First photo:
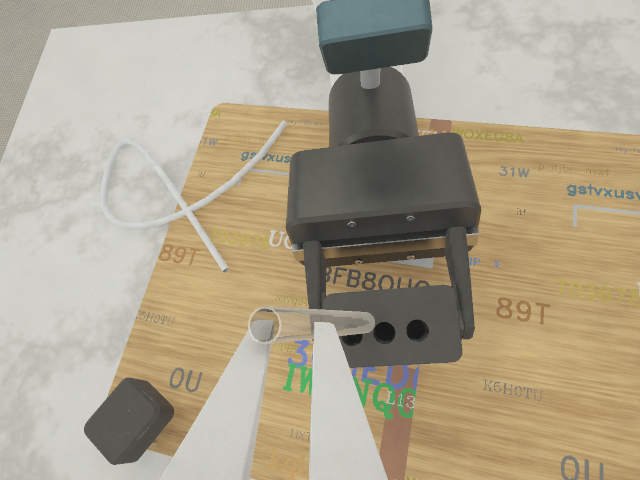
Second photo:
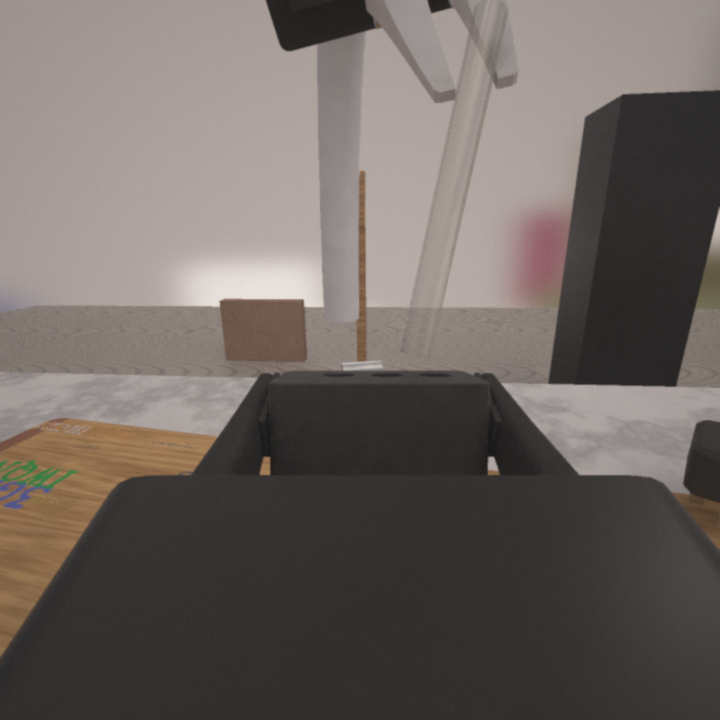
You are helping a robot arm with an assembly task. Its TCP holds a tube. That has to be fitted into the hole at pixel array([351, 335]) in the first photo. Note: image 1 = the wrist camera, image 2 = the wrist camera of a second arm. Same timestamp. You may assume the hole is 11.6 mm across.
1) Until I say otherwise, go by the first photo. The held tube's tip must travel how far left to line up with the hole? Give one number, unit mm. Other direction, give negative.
+7.5

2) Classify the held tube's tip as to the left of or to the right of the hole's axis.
right

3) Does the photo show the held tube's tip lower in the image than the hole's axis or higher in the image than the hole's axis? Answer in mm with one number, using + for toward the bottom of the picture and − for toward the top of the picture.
-6.7

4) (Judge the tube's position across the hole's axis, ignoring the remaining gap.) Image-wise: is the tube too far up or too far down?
Too far up

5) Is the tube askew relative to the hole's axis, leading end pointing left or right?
right

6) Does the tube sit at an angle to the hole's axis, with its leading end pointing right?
yes

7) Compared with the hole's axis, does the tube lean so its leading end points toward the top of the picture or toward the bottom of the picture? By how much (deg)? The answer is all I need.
down, 1 degree
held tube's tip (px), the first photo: [364, 322]
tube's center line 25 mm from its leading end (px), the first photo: [350, 322]
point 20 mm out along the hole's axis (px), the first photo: [348, 336]
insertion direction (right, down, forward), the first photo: [0.16, 0.16, 0.97]
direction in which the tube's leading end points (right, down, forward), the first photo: [0.35, 0.16, 0.92]
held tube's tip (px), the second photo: [415, 354]
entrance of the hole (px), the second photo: [434, 375]
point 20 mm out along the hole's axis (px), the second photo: [435, 319]
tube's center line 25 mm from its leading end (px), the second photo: [431, 282]
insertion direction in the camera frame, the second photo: [0.00, 1.00, 0.08]
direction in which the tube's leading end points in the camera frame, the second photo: [-0.20, 0.97, 0.10]
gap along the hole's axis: 7.9 mm
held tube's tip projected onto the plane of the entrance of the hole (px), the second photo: [414, 377]
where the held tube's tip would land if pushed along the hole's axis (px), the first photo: [365, 322]

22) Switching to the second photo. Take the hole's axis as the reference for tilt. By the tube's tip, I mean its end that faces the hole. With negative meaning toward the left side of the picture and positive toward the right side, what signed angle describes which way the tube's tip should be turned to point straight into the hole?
+12°

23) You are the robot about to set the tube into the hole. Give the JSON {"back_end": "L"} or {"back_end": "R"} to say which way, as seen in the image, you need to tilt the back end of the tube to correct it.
{"back_end": "L"}

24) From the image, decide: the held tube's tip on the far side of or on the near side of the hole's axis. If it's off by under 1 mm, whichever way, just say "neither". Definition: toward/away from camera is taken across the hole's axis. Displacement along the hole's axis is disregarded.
near side
